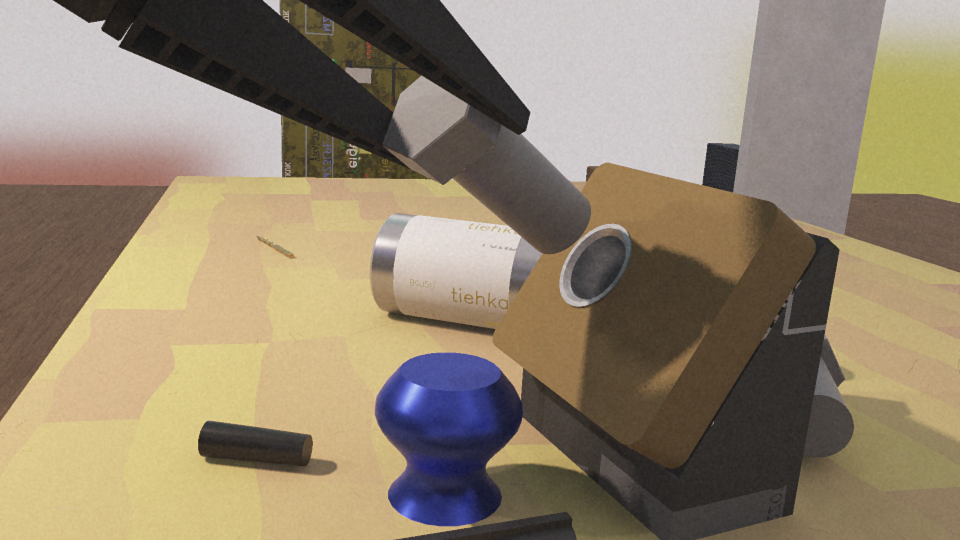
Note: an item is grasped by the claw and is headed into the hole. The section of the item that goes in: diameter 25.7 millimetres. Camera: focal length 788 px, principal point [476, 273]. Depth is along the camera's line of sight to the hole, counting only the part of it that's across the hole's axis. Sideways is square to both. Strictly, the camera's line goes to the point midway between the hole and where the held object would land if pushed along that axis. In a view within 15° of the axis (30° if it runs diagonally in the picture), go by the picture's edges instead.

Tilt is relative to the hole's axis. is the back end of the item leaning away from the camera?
no
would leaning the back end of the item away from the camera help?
yes
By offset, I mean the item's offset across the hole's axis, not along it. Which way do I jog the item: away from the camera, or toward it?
toward
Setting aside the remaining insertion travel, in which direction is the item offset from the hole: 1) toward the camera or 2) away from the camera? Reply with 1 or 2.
2
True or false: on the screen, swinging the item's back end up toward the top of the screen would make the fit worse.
True
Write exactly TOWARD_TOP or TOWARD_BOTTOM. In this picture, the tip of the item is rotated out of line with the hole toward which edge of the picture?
TOWARD_BOTTOM
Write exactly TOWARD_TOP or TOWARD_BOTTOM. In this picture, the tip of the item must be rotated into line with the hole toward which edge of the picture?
TOWARD_TOP
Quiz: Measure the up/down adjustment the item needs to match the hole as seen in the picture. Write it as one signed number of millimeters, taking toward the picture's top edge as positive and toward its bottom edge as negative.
-5.3 mm
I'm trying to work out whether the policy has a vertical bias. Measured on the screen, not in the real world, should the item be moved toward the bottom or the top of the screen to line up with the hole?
Bottom
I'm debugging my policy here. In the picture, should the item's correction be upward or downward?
Downward
